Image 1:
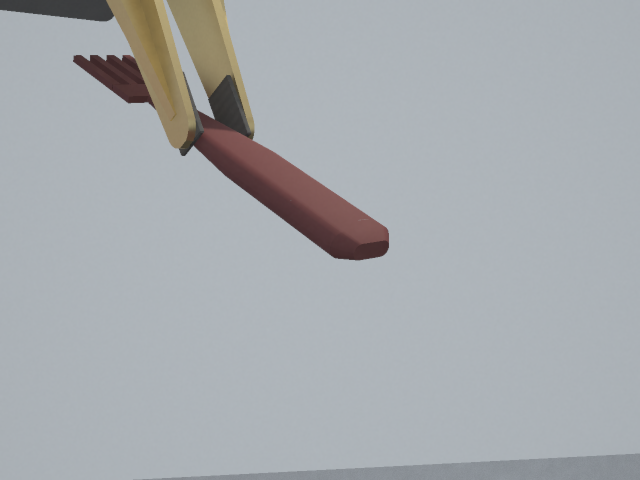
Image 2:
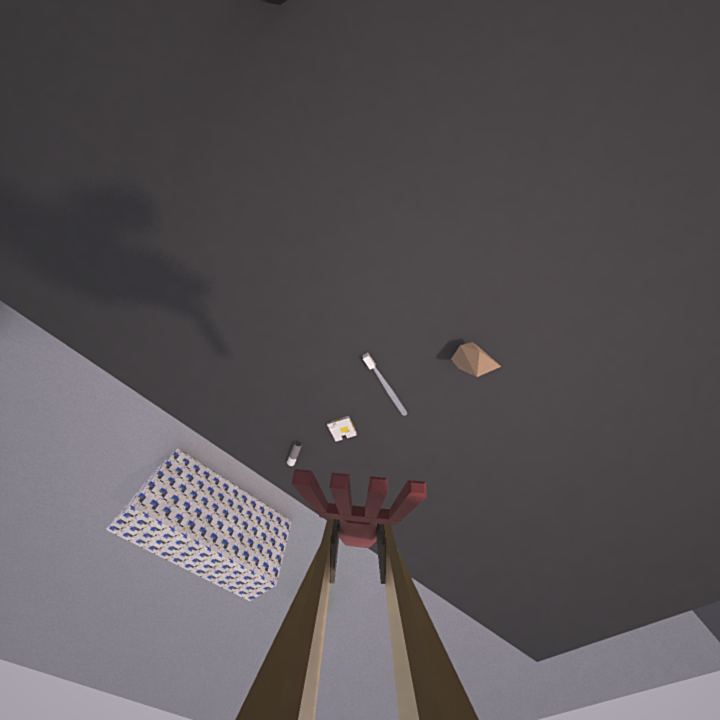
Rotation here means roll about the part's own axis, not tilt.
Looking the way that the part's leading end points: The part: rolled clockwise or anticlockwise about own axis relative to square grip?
clockwise
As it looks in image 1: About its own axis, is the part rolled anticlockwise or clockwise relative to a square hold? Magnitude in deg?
anticlockwise, 5 deg
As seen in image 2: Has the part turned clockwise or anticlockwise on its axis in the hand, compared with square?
clockwise
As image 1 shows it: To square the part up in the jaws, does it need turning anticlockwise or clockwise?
clockwise
